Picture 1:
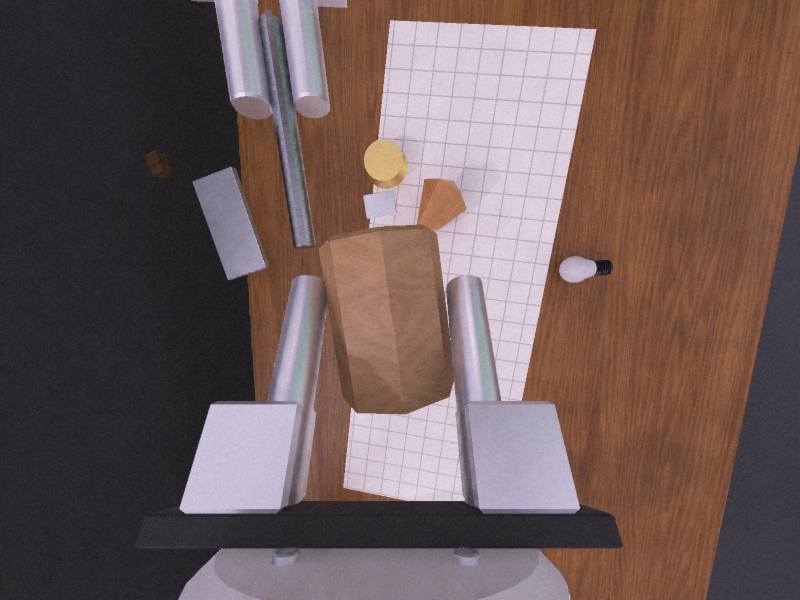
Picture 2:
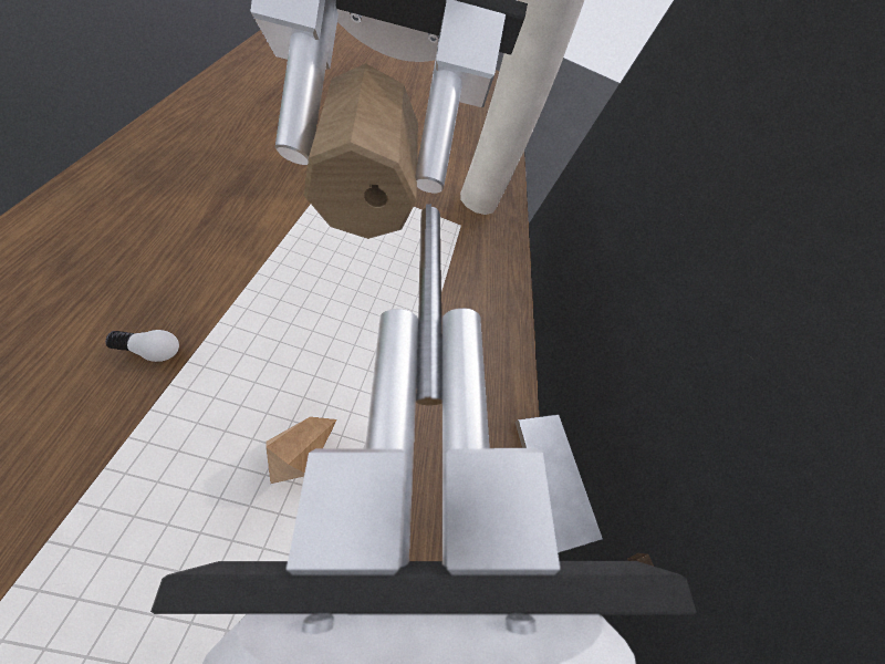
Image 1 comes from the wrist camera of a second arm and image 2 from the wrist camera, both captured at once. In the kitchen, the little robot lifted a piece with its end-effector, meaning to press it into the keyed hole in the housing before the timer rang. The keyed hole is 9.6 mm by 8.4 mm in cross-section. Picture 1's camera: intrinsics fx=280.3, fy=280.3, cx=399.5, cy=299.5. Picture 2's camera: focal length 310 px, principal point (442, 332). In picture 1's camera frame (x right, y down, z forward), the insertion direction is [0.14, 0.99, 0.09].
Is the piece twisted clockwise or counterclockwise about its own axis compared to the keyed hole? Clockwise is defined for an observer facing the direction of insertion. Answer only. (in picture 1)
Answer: counterclockwise
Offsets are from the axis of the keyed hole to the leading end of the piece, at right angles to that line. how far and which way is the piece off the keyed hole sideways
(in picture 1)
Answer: 19.4 mm left
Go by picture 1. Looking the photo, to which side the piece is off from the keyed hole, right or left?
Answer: Left
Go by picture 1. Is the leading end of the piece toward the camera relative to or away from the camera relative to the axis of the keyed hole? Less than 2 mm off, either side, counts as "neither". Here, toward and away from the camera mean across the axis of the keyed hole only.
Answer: away
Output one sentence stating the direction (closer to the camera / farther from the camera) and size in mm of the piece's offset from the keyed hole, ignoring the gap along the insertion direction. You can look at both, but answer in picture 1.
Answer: The piece is 8.9 mm farther from the camera.
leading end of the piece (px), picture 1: (305, 247)
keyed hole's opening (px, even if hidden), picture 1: (361, 238)
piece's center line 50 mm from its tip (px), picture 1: (282, 100)
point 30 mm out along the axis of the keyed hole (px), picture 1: (347, 146)
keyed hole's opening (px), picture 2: (375, 198)
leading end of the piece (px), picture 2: (430, 214)
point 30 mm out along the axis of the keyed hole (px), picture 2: (368, 261)
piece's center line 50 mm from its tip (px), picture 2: (430, 326)
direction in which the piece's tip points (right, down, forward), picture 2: [-0.02, -0.88, 0.48]
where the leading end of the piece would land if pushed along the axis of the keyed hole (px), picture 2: (430, 214)
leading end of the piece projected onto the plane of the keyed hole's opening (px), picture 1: (305, 247)
